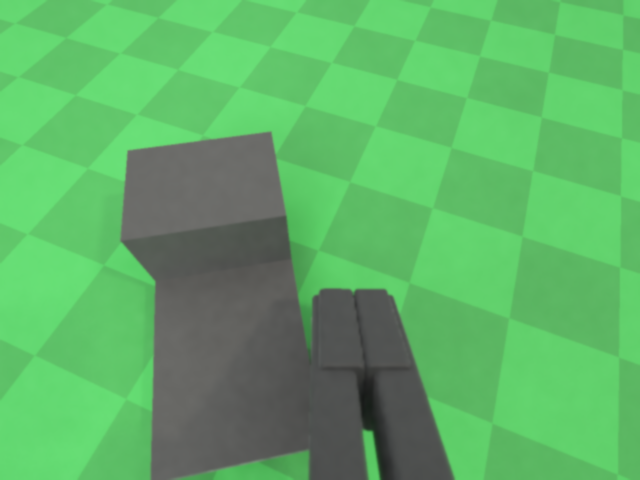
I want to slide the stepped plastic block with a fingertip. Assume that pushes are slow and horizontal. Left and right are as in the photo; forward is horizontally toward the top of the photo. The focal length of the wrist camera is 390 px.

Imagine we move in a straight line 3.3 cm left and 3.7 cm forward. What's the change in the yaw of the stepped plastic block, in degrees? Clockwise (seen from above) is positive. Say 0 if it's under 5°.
-23
